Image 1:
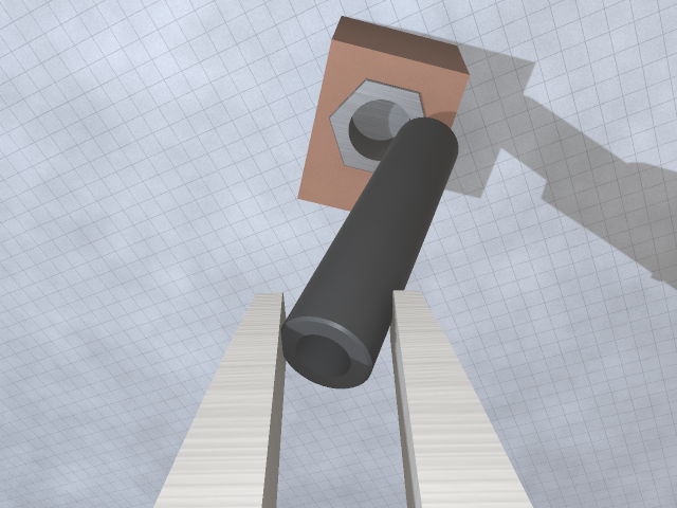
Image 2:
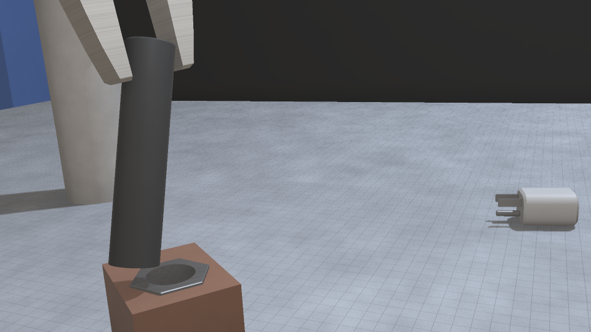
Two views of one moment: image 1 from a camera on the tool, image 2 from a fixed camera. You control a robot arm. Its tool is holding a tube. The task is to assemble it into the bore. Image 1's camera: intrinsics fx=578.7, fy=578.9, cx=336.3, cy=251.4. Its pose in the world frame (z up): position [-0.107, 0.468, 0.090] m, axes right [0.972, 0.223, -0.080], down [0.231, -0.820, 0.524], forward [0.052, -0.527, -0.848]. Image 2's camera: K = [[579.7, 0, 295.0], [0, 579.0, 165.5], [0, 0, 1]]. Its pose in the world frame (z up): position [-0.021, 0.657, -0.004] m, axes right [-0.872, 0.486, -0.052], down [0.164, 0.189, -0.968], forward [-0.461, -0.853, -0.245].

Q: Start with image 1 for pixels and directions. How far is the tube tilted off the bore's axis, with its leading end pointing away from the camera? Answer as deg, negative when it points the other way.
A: -5
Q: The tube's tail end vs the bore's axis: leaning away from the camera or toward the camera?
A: away
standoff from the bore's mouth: 10.5 mm
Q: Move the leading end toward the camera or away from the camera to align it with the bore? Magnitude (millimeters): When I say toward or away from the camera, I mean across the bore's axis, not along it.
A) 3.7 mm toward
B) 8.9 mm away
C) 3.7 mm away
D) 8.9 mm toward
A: A
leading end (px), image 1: (426, 147)
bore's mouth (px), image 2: (170, 274)
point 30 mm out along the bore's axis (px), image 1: (378, 161)
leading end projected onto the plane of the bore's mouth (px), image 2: (137, 284)
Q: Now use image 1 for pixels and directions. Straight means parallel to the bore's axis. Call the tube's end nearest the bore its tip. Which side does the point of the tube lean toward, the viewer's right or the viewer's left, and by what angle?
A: The viewer's right, 16°
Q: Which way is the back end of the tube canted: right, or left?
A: It's canted left.
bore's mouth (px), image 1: (380, 131)
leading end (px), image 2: (134, 264)
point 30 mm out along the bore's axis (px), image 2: (164, 216)
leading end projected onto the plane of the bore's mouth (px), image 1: (424, 137)
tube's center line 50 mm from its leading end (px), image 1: (388, 223)
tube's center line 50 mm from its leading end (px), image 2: (142, 158)
